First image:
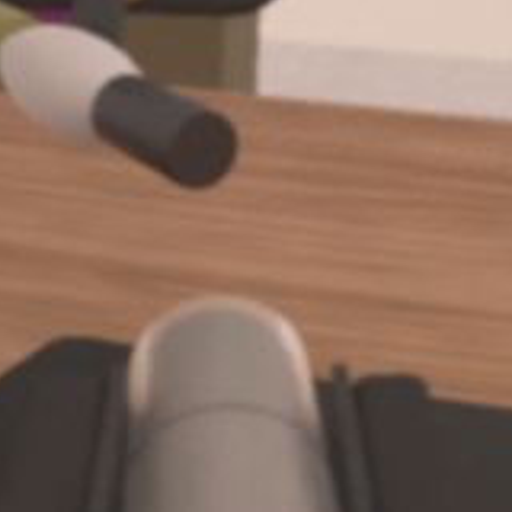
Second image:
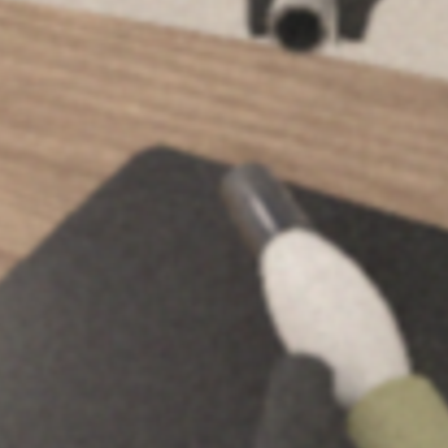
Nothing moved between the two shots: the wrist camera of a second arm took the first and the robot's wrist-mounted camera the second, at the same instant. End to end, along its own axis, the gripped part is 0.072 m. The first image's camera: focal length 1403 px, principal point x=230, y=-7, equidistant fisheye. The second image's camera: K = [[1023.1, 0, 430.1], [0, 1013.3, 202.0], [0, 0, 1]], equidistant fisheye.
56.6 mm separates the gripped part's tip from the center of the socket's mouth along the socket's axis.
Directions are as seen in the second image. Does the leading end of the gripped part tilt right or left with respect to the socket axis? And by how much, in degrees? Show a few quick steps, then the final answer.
Leading end at x=247, y=185
50 mm back along its center line: x=376, y=388
If it were straight, that would be at x=180, y=413
The difference has a component of 181.9 px right
At about 7.87 px/mm, that's 181.9 / 7.87 = 23.1 mm
Its back end leans asin(23.1 / 50) = 28° that way, so its leading end points left
=> 28° left

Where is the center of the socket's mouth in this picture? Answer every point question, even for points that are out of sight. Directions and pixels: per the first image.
x=218, y=373

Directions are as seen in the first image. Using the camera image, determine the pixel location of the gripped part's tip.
x=204, y=151

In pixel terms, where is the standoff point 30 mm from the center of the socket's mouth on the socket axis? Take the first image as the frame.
x=208, y=235

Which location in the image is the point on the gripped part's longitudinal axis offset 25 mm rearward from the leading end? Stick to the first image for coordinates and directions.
x=106, y=101

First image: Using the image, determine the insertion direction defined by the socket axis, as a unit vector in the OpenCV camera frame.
[0.04, 0.19, -0.98]

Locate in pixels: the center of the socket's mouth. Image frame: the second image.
x=298, y=31

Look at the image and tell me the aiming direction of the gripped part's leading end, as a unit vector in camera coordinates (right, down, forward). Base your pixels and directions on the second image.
[-0.46, -0.54, 0.71]

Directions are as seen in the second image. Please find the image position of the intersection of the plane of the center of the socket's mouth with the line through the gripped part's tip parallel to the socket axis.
x=297, y=30

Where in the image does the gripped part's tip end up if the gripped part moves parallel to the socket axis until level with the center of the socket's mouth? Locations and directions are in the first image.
x=220, y=371

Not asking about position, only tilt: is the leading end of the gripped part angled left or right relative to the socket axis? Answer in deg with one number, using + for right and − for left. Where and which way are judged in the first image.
29

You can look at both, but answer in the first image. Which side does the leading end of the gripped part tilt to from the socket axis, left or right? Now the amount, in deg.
29° right

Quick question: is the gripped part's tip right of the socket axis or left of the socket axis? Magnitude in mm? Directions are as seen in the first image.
0.1 mm right
